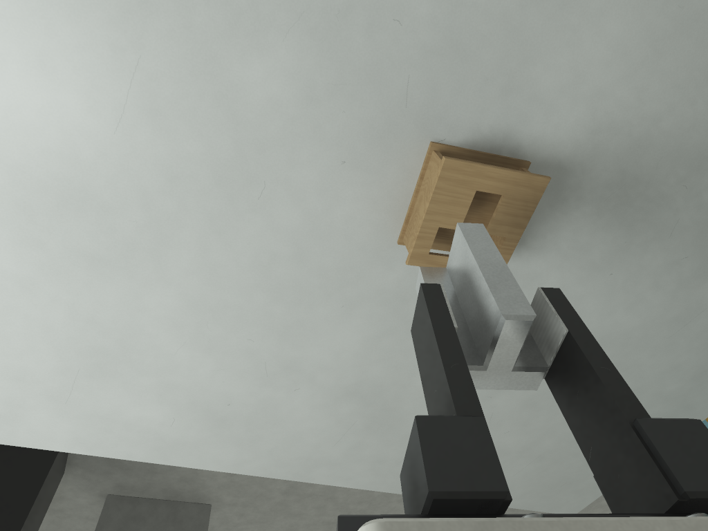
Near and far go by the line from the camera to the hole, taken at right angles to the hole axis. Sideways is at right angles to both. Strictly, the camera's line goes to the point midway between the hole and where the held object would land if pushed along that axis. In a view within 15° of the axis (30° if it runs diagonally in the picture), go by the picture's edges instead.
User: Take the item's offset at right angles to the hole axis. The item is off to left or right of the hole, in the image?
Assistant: Left
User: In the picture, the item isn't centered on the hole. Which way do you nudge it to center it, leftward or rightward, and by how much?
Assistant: Rightward, 13.4 mm
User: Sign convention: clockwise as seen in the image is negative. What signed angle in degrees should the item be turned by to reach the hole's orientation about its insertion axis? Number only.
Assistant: -9
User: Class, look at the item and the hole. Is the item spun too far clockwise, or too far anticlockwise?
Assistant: anticlockwise
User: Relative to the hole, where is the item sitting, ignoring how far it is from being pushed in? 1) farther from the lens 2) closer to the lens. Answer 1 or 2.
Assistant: 2
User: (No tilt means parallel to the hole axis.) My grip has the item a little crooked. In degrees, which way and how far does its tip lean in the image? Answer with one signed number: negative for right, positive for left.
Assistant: -5°
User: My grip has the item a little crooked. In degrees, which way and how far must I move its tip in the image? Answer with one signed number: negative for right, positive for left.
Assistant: 5°
